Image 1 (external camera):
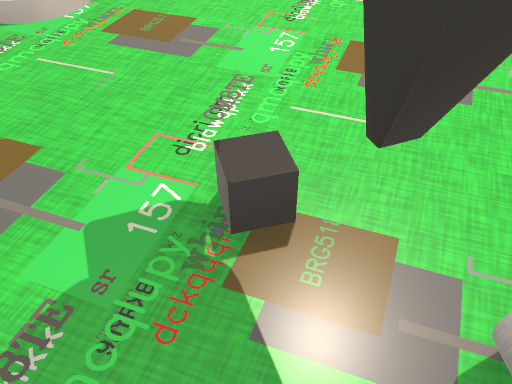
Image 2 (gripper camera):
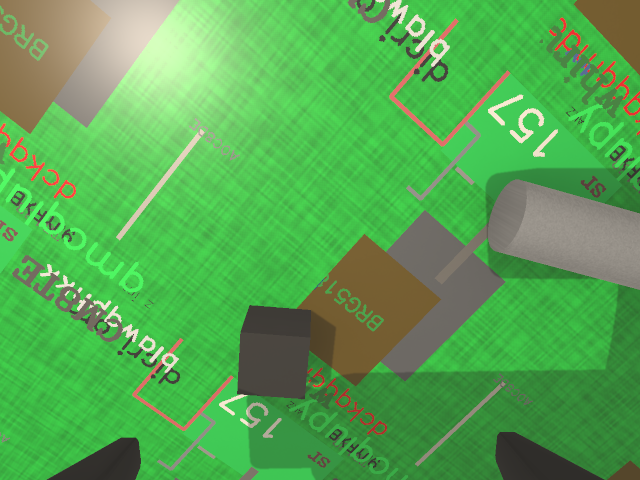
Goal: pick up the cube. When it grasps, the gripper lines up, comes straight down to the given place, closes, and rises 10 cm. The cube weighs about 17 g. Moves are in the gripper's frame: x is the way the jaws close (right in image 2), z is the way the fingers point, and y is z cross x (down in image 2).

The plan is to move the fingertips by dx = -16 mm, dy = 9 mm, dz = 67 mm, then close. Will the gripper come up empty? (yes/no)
no

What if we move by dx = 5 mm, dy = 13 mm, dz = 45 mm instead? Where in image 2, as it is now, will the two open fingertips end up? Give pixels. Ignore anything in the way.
[197, 400] and [461, 396]
